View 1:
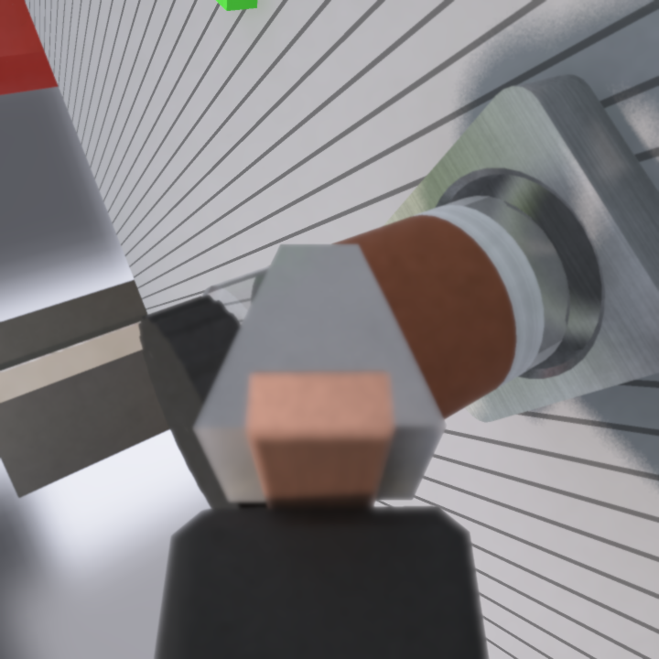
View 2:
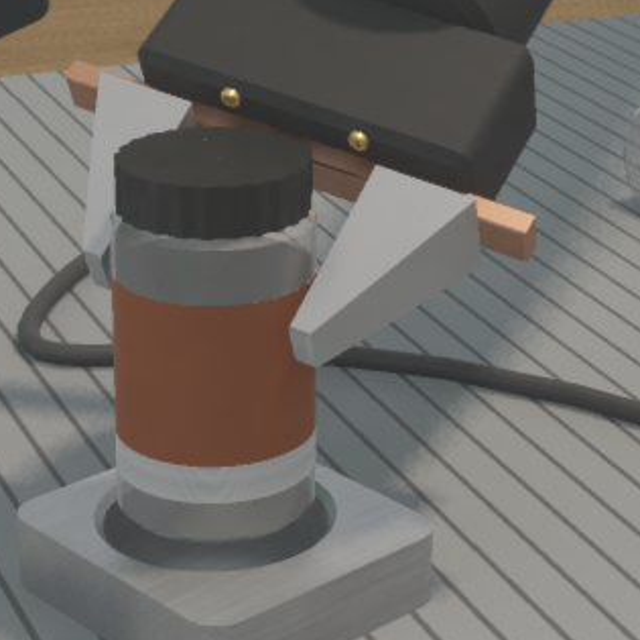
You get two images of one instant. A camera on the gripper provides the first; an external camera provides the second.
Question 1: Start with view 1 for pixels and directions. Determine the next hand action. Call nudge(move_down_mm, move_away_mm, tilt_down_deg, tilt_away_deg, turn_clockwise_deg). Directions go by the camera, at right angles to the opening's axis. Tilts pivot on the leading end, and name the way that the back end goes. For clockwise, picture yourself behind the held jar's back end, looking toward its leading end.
nudge(-0.3, 0.1, 0, 0, 0)
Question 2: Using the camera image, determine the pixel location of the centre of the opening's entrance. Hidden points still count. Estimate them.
(501, 278)
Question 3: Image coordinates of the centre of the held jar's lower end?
(494, 283)
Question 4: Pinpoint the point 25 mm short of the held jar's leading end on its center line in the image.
(423, 316)
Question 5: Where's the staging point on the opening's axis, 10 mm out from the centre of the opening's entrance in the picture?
(475, 290)
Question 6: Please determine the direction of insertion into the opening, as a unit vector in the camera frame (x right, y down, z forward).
[0.82, -0.35, 0.45]
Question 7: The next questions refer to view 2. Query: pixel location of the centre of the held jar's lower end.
(216, 500)
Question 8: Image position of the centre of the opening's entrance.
(216, 512)
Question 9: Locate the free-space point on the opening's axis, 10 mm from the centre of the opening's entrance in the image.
(215, 474)
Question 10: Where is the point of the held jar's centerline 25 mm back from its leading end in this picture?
(216, 403)
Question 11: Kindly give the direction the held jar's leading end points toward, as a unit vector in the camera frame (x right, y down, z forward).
[-0.03, 0.94, 0.34]
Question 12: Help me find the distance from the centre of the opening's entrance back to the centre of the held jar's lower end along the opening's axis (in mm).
3.1
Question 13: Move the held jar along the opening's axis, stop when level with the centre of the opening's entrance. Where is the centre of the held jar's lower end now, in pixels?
(217, 511)
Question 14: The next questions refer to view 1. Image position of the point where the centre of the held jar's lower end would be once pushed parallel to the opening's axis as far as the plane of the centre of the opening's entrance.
(502, 279)
